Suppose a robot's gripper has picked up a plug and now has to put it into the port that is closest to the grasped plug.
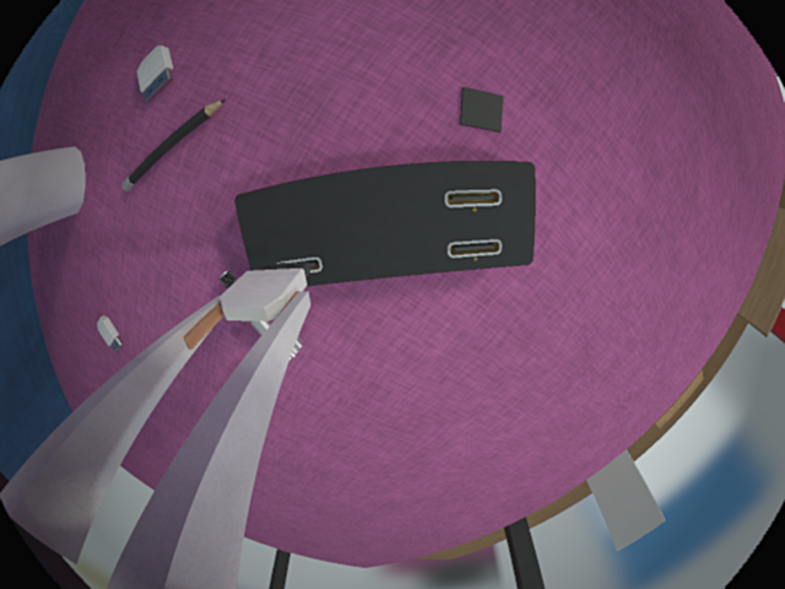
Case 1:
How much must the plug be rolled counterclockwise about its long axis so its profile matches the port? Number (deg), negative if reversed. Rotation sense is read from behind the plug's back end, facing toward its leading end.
+4
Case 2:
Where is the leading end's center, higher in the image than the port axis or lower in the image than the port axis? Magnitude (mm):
6 mm higher
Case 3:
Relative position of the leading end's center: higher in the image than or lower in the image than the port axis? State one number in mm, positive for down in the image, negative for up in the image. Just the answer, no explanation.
-6
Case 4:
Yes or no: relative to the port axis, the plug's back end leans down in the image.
yes
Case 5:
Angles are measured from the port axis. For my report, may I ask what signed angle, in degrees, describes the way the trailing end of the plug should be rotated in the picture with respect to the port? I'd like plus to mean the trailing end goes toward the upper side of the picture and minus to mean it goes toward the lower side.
+5°
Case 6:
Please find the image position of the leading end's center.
(284, 268)
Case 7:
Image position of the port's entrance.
(295, 267)
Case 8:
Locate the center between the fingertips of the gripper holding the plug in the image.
(263, 298)
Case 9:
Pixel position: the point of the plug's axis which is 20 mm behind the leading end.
(266, 287)
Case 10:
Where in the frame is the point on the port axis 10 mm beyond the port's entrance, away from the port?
(289, 273)
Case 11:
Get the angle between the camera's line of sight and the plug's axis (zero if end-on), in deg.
34
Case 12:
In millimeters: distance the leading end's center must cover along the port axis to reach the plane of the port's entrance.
18 mm
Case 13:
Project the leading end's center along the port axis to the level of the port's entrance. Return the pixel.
(295, 257)
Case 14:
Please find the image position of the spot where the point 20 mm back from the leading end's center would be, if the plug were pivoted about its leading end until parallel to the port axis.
(268, 284)
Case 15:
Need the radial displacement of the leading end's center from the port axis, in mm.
6
